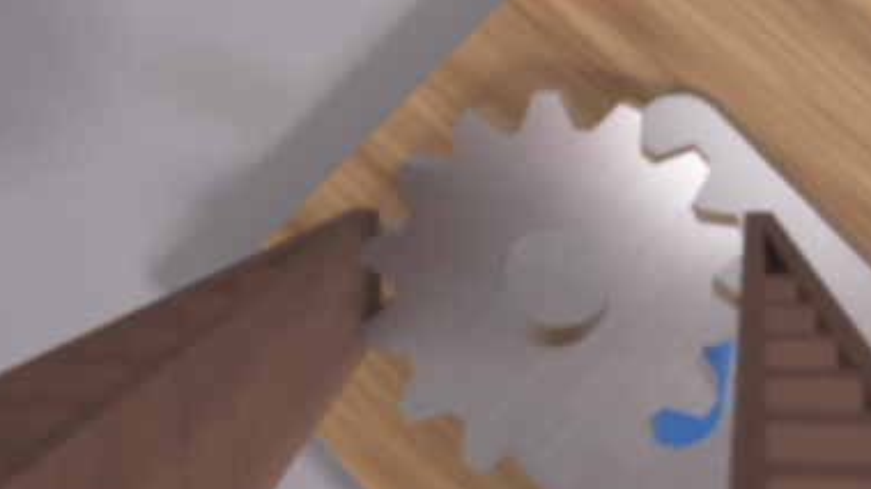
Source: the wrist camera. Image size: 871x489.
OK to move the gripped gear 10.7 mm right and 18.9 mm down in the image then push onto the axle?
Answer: No. Tilt the gripped gear's tail end 3.3° left, pivoting on its leading end. Then make that move, and push it straight on.

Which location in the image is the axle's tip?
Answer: (675, 399)

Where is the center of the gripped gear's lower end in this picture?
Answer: (560, 271)

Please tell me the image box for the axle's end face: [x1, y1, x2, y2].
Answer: [629, 351, 722, 447]

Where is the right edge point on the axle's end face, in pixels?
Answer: (723, 400)

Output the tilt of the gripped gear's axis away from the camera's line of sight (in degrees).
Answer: 12.6

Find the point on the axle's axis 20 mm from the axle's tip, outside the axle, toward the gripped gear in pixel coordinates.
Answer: (661, 448)

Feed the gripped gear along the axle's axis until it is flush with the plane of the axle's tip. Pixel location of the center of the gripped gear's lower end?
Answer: (588, 239)
